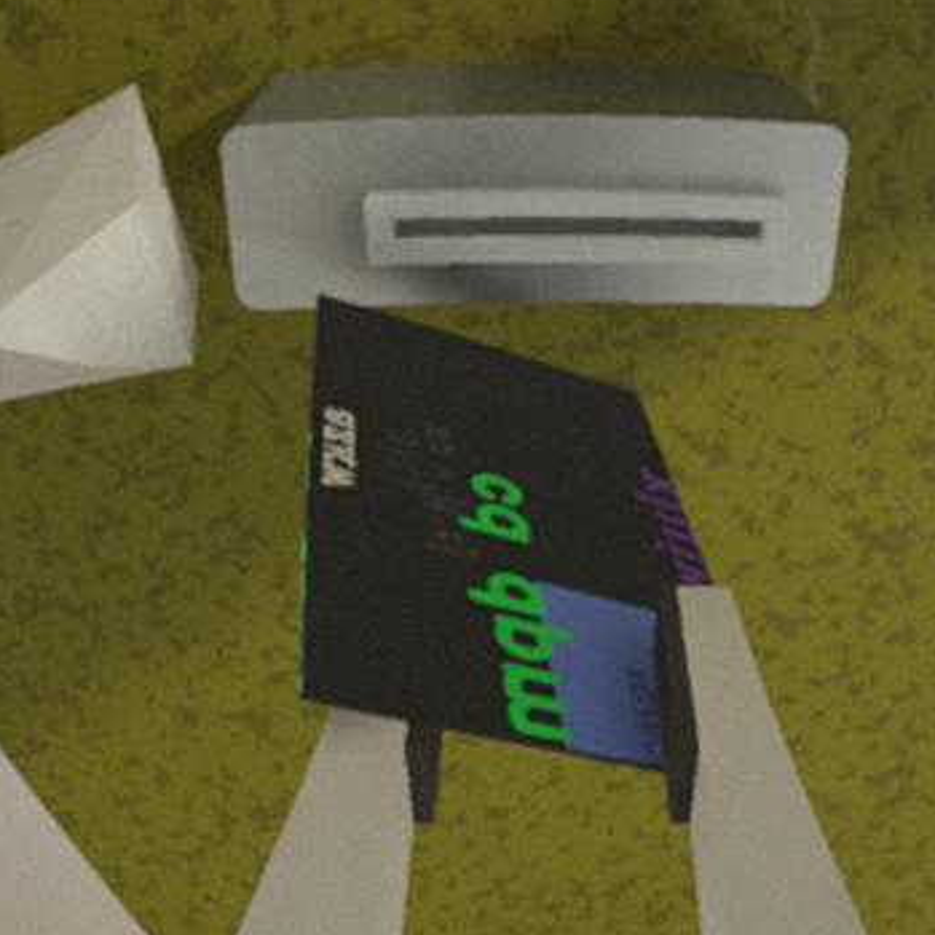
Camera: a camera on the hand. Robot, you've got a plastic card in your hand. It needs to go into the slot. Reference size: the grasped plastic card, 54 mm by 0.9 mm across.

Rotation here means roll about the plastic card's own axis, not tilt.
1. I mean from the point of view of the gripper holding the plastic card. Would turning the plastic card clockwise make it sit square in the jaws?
No
